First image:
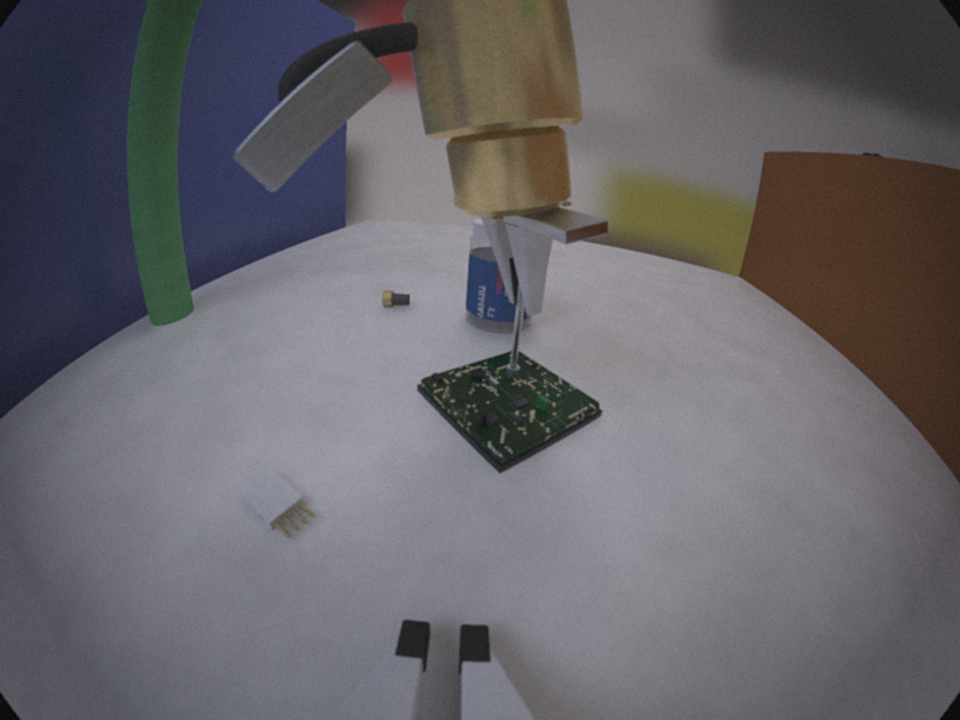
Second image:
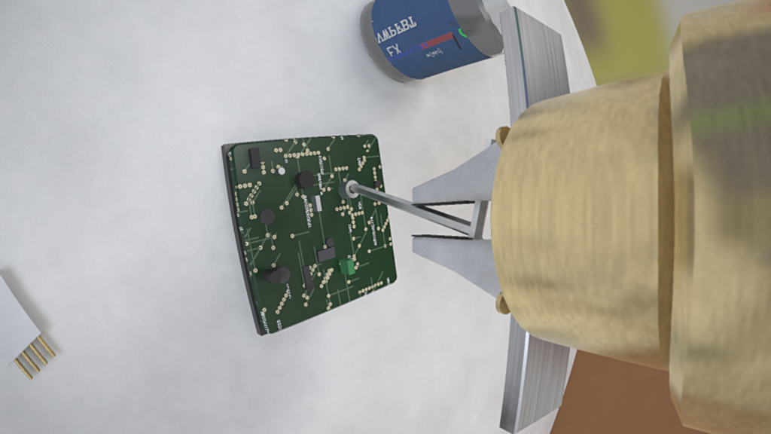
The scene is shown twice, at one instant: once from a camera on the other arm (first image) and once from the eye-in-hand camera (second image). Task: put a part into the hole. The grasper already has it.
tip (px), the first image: (513, 365)
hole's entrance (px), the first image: (513, 366)
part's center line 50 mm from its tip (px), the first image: (520, 305)
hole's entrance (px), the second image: (352, 189)
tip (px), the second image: (353, 187)
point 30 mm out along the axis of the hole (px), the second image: (397, 184)
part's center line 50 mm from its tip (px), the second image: (417, 210)
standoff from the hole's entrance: 0.7 mm
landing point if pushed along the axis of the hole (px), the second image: (353, 187)
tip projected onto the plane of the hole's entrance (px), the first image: (512, 366)

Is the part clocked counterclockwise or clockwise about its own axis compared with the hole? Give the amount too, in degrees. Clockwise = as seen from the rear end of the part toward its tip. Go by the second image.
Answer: Can't tell exactly from this view: somewhere between 18 degrees clockwise and 15 degrees counterclockwise. A closer look or another angle would help.

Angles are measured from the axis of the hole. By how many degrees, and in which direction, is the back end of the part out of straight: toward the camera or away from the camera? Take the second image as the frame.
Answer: 12°, toward the camera

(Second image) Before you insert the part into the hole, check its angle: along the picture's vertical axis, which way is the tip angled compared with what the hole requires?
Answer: Up

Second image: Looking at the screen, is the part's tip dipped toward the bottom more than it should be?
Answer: No

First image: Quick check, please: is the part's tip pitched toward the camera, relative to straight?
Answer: No

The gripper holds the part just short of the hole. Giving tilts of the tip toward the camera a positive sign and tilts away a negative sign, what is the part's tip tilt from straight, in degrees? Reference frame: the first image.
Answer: -17°
